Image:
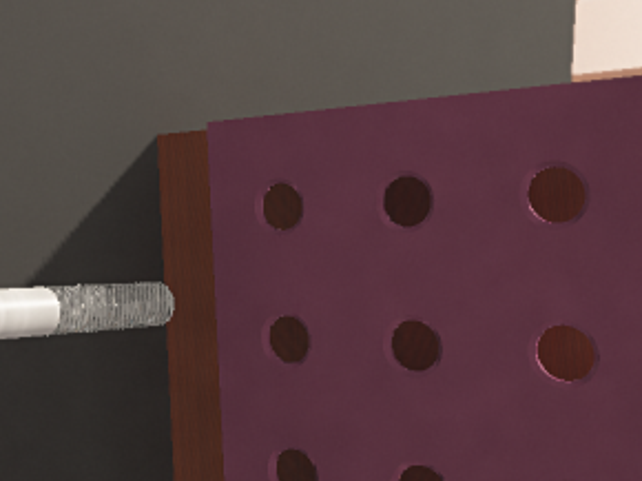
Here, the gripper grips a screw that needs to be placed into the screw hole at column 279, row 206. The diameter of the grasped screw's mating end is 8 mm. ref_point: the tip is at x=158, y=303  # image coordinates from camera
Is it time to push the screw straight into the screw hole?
Not yet. Tilt the screw's rear end 3° toward the bottom of the picture and 2° to the near side, pivoting on its tip. Move the screw 15.7 mm toward the top of the picture and 9.5 mm to the near side. Then slide it straight in.
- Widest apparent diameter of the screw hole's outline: 47 px
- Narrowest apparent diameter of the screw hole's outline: 41 px
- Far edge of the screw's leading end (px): x=142, y=304
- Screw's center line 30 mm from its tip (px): x=38, y=311
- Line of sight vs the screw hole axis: 31°
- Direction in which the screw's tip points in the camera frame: [0.69, 0.04, 0.73]
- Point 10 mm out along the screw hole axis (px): x=251, y=208
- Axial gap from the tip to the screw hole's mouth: 30.1 mm
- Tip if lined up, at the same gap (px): x=190, y=211
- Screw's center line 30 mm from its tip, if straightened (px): x=44, y=321
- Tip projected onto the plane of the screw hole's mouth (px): x=248, y=289
